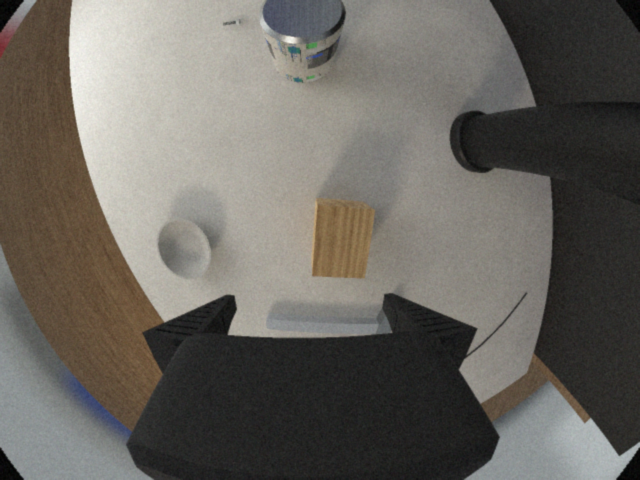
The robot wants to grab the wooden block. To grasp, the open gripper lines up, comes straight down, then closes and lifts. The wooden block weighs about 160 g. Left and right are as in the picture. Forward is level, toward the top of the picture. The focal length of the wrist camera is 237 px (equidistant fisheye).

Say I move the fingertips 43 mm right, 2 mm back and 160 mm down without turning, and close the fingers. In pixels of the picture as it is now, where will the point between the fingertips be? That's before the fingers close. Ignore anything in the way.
[344, 229]

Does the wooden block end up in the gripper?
Yes

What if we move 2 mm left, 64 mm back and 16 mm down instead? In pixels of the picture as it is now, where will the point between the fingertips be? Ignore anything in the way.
[308, 361]

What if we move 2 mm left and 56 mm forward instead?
[302, 200]
